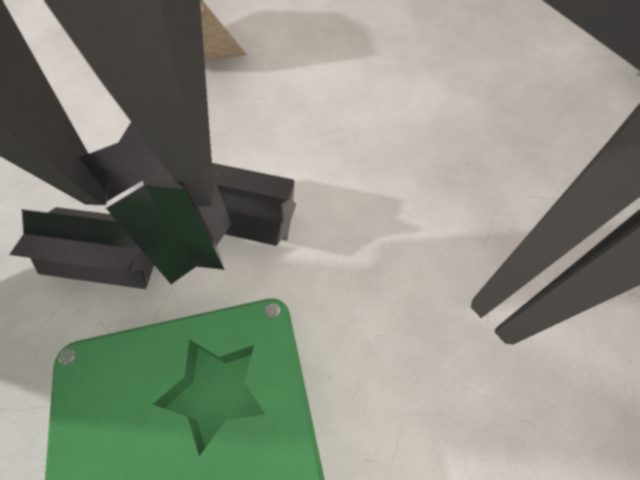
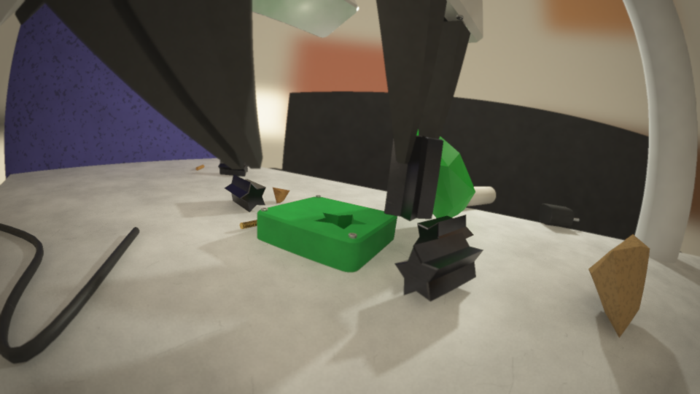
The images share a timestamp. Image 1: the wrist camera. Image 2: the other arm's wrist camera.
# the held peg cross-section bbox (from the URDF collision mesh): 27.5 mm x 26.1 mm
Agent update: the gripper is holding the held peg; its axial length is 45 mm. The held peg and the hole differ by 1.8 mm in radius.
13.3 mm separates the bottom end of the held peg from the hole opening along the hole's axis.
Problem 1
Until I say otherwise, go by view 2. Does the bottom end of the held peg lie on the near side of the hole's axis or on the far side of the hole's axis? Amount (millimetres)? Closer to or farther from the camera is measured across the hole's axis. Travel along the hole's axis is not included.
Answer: near side, 16.6 mm
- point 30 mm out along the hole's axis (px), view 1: (183, 371)
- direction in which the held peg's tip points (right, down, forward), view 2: [-0.11, 0.98, 0.18]
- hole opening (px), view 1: (212, 389)
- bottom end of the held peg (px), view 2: (407, 214)

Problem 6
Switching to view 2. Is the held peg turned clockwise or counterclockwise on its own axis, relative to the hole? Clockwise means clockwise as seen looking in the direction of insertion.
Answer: clockwise

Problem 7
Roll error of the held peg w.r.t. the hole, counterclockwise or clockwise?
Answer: clockwise

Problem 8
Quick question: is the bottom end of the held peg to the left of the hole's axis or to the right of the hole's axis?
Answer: right
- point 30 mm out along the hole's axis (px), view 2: (345, 174)
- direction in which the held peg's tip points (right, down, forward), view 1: [0.00, 0.48, 0.88]
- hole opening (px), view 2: (340, 219)

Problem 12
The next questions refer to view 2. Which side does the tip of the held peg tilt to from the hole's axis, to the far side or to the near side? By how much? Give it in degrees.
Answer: 0 degrees

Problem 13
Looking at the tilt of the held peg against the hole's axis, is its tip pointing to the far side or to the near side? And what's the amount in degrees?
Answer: 0 degrees
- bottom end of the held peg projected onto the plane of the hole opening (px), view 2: (403, 236)
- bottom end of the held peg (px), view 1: (193, 246)
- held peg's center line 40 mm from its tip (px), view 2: (417, 145)
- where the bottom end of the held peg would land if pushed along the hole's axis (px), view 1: (203, 263)
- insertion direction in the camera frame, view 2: [-0.11, 0.98, 0.18]
